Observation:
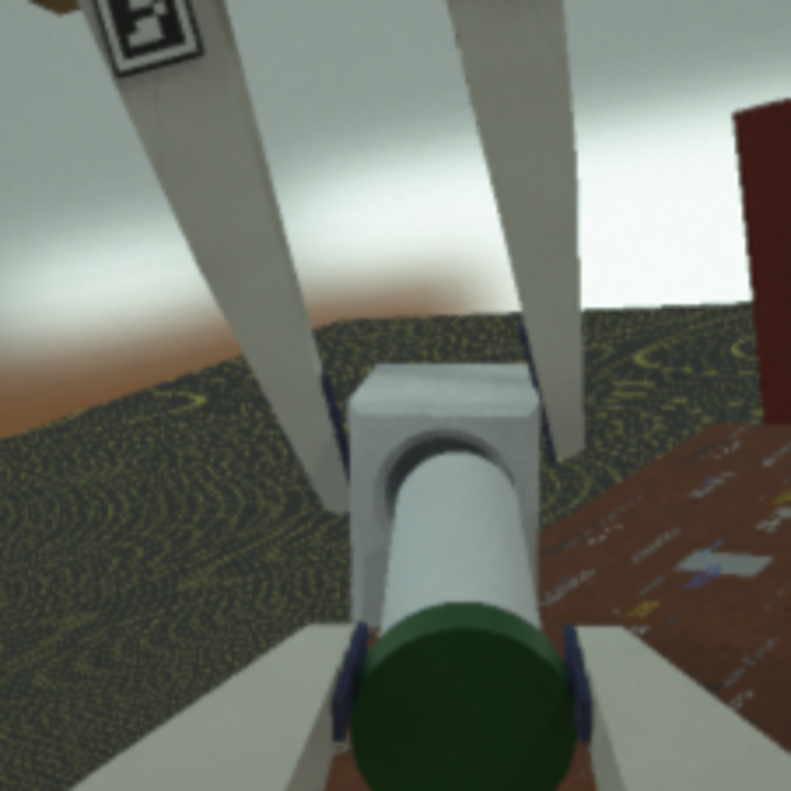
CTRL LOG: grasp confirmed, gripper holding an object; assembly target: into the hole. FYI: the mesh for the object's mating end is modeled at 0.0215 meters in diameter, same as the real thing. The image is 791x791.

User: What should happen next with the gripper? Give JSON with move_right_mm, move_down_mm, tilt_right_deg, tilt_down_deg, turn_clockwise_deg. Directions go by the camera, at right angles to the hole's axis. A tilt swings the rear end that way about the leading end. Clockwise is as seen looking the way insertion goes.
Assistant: {"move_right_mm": -2.5, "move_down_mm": 0.3, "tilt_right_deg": -2, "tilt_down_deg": -5, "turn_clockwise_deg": 0}
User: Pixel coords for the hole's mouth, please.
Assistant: (444, 499)
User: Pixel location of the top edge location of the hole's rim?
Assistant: (444, 439)
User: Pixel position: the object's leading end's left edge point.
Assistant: (402, 510)
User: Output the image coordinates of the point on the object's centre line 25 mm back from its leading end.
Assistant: (458, 558)
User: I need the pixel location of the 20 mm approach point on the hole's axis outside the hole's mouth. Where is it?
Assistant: (441, 524)
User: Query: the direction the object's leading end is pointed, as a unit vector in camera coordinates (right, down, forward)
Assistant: [-0.01, -0.30, 0.95]
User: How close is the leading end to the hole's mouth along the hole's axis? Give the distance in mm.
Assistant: Hard to tell when looking along the axis: probably 0 to 23 mm. A look from the side would help.
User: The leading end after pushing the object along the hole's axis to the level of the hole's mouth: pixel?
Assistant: (458, 498)
